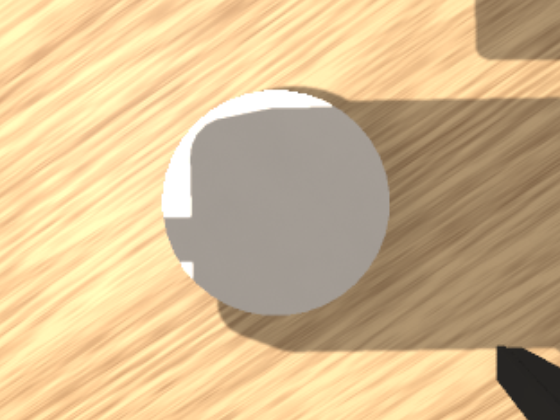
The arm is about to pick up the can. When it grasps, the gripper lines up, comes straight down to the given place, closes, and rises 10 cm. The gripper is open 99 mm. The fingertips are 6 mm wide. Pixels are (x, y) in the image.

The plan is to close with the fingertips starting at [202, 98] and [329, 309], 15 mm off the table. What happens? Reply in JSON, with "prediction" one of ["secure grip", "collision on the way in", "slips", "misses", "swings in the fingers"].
{"prediction": "secure grip"}
